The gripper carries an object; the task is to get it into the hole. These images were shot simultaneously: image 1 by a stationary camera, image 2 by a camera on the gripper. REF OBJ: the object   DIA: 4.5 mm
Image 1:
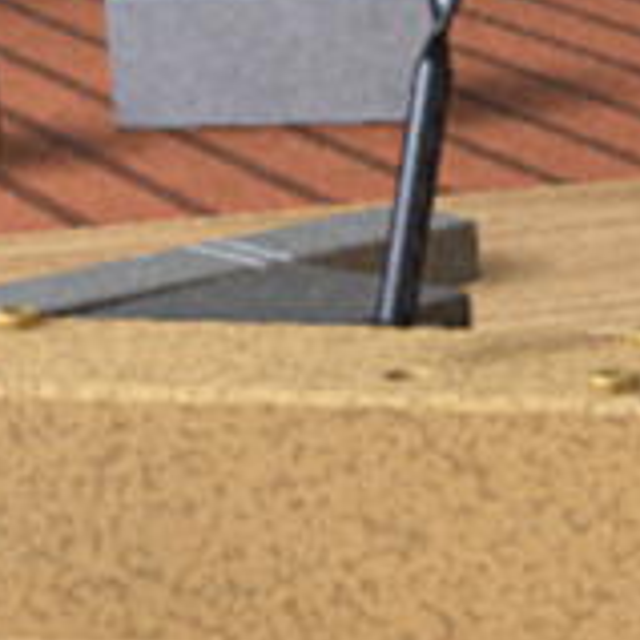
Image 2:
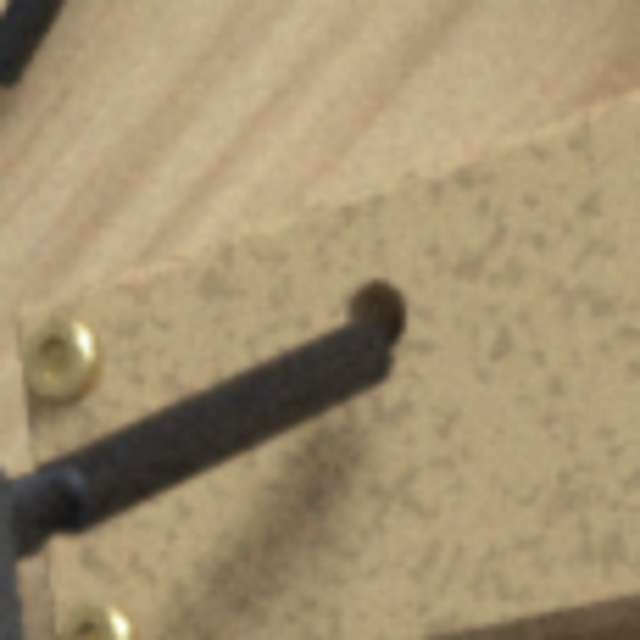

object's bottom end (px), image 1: [394, 327]
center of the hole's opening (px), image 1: [406, 374]
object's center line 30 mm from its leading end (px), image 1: [435, 66]
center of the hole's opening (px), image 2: [372, 320]
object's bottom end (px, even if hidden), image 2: [367, 352]
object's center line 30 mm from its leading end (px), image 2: [60, 499]
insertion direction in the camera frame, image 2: [0.68, 0.06, 0.73]
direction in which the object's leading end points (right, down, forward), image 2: [0.67, -0.32, 0.67]
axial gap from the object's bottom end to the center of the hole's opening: 0.5 cm
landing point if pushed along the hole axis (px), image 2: [407, 360]
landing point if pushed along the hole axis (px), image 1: [397, 366]
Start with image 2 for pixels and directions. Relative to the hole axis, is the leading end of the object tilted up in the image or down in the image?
up
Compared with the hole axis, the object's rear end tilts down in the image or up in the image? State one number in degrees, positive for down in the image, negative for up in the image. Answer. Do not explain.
22
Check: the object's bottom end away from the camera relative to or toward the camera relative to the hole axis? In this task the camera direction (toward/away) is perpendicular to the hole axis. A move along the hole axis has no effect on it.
toward
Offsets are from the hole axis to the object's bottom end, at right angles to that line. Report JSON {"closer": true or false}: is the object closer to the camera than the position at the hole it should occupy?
{"closer": true}
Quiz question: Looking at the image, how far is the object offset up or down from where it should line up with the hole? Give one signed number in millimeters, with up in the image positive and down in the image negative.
-2 mm
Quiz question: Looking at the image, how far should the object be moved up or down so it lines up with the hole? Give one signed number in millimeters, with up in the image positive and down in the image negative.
+2 mm
